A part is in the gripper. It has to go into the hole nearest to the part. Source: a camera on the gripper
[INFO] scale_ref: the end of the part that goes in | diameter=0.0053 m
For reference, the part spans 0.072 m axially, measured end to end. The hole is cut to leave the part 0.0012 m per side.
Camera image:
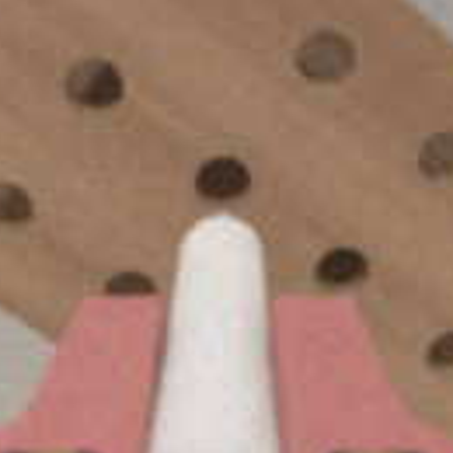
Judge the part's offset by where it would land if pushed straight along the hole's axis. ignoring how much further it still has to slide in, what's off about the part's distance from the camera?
it's too far
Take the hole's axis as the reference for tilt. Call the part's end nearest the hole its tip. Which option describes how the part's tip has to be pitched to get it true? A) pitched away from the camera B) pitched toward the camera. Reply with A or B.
B
